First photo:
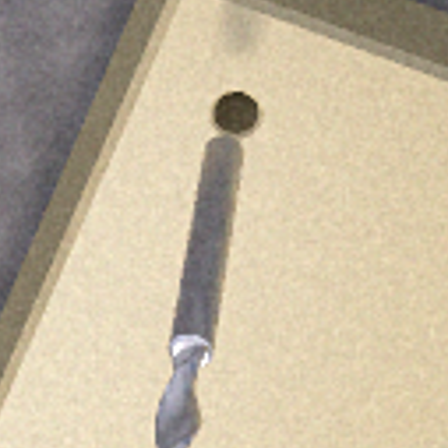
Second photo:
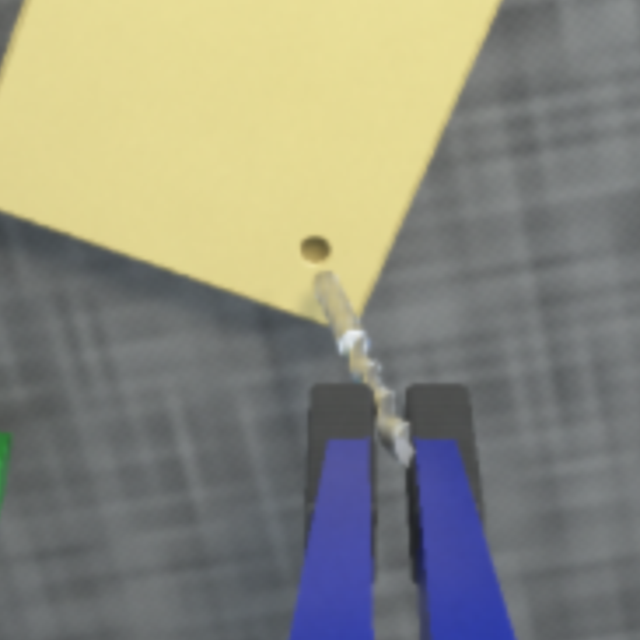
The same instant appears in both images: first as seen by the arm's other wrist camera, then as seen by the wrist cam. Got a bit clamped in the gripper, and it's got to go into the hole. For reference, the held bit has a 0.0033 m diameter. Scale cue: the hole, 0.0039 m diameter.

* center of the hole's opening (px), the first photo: (236, 114)
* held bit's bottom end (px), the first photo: (224, 148)
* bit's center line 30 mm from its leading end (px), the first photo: (178, 423)
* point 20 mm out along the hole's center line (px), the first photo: (252, 229)
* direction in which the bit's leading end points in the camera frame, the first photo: [0.17, -0.49, 0.86]
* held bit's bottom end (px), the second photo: (324, 282)
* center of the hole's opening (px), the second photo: (314, 251)
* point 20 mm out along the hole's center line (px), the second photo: (310, 337)
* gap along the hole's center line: 7.1 mm
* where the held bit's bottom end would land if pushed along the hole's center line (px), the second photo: (325, 253)
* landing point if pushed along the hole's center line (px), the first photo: (220, 111)
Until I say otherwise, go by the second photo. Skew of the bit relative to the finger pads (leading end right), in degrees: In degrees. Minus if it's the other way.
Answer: -9
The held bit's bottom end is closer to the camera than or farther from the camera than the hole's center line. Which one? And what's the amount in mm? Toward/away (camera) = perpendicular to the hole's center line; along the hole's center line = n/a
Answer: farther, 0.3 mm
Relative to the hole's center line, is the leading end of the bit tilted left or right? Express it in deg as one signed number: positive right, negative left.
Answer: -9
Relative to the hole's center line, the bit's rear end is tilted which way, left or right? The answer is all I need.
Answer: right
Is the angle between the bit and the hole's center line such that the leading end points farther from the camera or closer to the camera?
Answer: farther
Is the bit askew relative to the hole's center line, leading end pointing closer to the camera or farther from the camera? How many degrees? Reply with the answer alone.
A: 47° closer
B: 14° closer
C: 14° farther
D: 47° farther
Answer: C
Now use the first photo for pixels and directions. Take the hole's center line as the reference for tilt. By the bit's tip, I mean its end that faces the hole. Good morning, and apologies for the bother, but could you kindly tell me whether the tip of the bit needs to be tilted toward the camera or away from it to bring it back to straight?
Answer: Away
